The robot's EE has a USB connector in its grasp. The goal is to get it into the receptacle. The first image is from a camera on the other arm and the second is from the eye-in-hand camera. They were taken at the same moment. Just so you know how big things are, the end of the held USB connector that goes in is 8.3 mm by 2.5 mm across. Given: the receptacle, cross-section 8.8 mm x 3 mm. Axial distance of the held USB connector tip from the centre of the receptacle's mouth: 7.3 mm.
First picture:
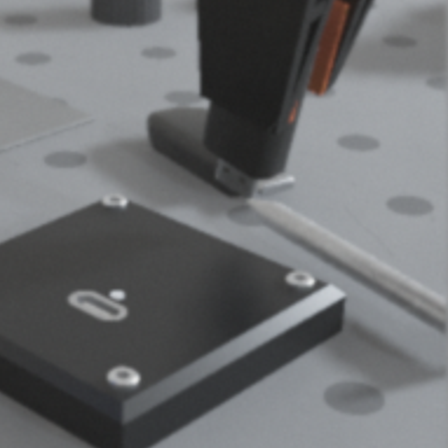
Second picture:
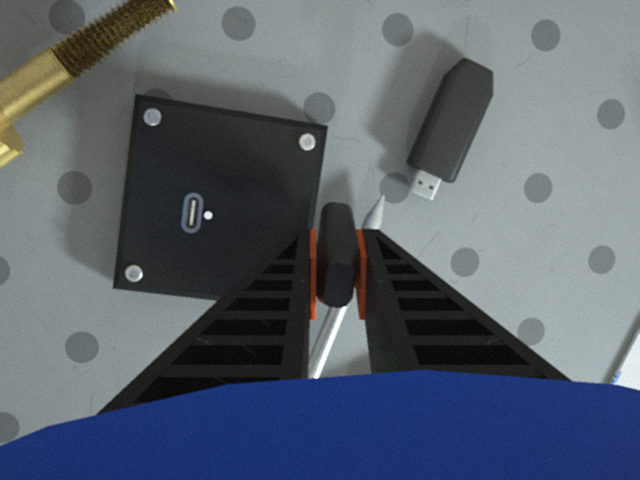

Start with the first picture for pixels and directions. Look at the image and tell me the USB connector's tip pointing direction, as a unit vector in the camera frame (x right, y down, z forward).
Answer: [-0.12, 0.73, 0.67]
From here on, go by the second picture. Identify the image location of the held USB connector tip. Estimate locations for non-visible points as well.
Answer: (333, 221)
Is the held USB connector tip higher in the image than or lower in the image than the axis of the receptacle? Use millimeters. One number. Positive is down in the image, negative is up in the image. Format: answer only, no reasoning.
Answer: 2.0
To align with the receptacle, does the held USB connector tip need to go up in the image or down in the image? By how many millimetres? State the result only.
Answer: up, 2.0 mm
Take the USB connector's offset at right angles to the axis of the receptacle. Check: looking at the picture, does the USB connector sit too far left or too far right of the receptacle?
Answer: Too far right
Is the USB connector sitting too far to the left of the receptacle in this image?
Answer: No
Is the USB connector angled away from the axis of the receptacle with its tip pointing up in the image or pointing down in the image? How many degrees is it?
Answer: up, 14°
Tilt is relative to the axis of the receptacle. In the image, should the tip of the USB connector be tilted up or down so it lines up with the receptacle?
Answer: down
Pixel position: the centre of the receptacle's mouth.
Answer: (192, 213)
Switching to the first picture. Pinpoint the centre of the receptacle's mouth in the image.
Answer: (97, 305)
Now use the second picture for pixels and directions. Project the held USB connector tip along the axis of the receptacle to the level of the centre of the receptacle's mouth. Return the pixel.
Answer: (329, 218)
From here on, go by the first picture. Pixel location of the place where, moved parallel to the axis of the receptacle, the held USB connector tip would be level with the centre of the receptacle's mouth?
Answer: (233, 224)
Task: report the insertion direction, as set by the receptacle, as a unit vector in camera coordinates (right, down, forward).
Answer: [0.00, 0.88, 0.48]
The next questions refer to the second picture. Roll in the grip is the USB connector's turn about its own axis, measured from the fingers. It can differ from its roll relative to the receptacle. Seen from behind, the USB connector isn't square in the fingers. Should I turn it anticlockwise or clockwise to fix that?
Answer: anticlockwise
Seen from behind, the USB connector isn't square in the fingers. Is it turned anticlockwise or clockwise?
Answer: clockwise
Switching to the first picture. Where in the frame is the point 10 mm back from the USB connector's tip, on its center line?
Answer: (246, 141)
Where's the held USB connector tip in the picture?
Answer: (235, 187)
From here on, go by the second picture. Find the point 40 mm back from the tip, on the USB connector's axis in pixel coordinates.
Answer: (338, 284)
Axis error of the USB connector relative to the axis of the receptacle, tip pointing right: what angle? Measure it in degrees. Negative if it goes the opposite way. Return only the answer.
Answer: 8
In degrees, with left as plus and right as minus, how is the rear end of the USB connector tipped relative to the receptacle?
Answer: +8°
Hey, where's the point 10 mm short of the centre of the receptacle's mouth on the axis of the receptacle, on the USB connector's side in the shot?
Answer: (189, 216)
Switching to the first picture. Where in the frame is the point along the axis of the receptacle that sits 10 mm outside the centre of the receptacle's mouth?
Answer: (97, 250)
